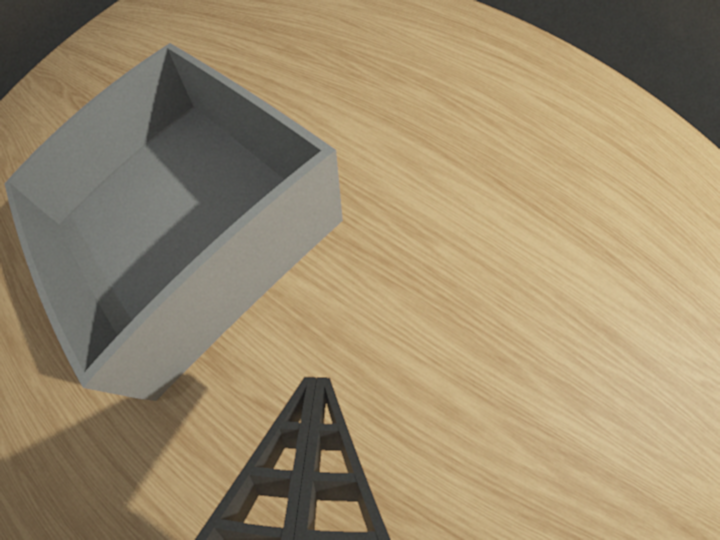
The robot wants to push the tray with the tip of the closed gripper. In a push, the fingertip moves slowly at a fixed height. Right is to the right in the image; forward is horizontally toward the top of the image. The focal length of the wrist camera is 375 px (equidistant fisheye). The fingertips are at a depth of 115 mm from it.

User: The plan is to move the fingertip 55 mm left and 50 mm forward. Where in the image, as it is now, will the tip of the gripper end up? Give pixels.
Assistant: [185, 246]

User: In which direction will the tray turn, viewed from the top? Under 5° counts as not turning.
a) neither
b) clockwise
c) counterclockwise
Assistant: a

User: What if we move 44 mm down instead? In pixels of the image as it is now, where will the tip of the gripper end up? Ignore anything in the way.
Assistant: [329, 394]

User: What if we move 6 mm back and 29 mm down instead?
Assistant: [326, 407]

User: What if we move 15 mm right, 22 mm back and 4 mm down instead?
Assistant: [363, 452]
